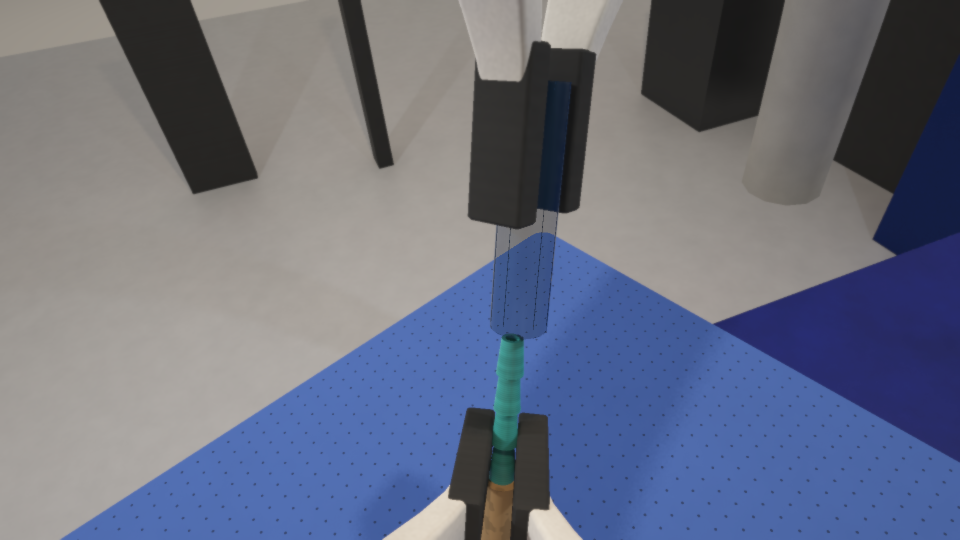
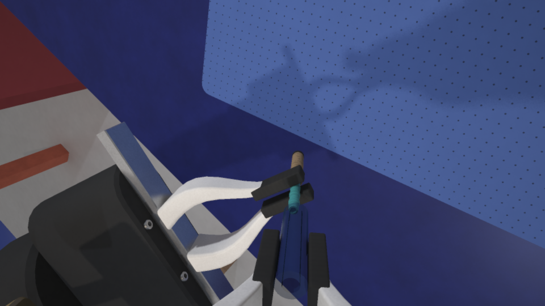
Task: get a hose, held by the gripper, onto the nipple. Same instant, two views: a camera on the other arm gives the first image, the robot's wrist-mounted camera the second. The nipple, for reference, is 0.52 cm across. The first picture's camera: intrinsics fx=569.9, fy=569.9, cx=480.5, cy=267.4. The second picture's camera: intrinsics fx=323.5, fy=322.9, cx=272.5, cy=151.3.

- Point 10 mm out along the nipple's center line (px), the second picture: [292, 222]
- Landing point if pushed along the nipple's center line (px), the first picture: [517, 336]
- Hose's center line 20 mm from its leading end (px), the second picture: [293, 240]
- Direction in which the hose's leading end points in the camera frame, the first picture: [-0.06, 0.95, 0.31]
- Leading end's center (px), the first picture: [518, 327]
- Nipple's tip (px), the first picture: [512, 338]
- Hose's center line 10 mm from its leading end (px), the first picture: [522, 275]
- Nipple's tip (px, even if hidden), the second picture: [293, 210]
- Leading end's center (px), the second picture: [295, 213]
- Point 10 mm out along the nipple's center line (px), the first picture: [516, 286]
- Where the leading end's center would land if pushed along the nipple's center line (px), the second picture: [296, 211]
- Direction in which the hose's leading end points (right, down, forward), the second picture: [0.10, -0.32, 0.94]
